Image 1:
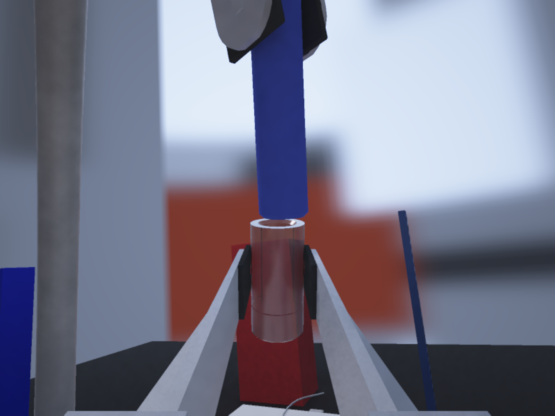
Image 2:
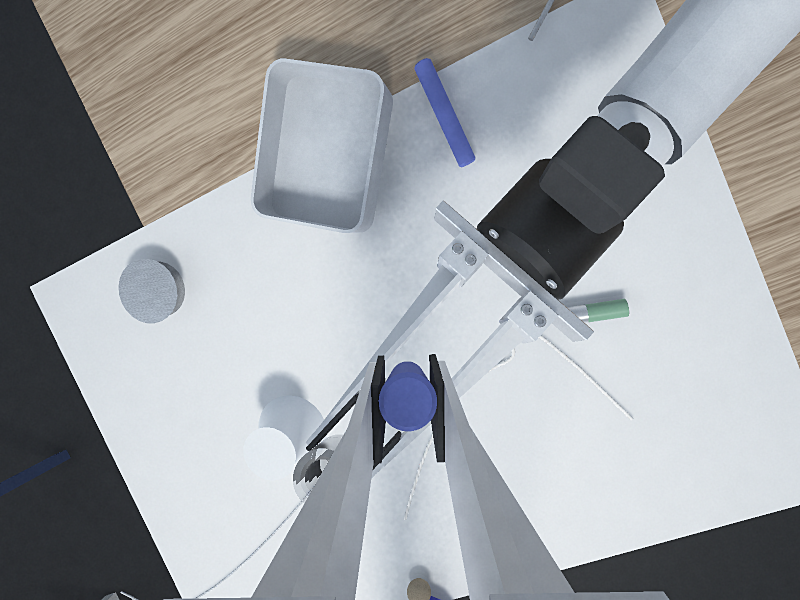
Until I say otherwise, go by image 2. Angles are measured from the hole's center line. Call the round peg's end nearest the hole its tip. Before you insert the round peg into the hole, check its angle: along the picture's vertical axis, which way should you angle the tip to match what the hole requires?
Down

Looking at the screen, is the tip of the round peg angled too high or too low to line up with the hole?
Too high

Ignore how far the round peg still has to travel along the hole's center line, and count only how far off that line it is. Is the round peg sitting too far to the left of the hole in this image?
No

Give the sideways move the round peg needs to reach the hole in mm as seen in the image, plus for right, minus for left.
-37 mm

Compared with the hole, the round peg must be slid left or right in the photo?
Left

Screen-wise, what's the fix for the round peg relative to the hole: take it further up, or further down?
Take it further down on the screen.
